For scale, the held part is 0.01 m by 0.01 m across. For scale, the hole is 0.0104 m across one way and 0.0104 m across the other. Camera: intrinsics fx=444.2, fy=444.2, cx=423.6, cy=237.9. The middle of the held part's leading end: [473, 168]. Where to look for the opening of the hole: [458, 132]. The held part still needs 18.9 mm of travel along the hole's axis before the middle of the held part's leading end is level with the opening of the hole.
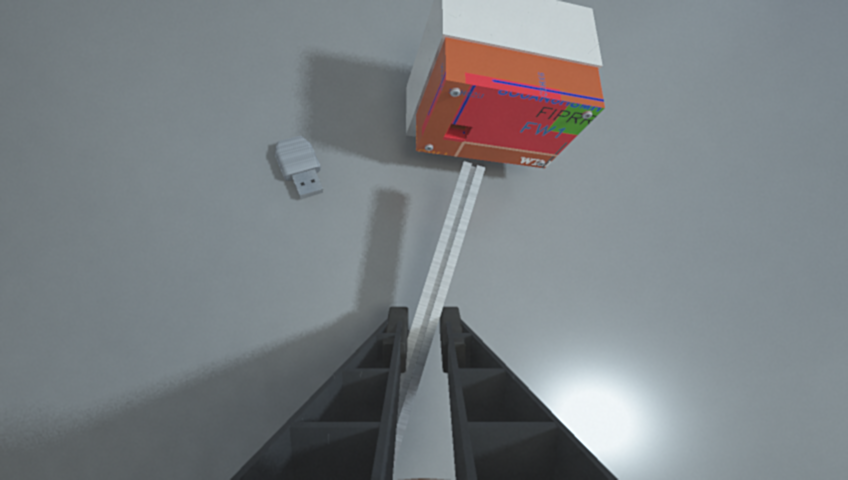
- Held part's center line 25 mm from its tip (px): [457, 218]
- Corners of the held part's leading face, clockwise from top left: [464, 161], [485, 167], [481, 175], [461, 169]
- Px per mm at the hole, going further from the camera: 1.2
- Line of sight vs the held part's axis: 67 degrees
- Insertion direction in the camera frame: [0.00, -0.93, 0.36]
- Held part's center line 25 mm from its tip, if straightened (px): [475, 218]
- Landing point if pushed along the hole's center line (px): [471, 134]
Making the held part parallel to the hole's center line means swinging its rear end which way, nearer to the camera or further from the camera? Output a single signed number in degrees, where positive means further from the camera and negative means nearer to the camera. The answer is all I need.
-6
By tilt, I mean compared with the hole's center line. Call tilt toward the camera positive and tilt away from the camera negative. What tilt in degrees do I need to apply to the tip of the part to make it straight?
-6°
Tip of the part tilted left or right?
Right
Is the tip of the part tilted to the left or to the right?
The tip is tilted to the right.
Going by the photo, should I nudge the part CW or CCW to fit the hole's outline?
Nudge it 12° CW.
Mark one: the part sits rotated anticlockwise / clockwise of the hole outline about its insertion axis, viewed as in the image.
anticlockwise
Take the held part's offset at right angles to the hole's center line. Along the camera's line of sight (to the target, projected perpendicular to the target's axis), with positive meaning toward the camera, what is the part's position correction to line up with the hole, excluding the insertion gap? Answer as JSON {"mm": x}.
{"mm": 2.3}
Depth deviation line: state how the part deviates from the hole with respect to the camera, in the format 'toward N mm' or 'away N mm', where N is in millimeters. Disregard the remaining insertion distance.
away 2.3 mm
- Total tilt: 19 degrees
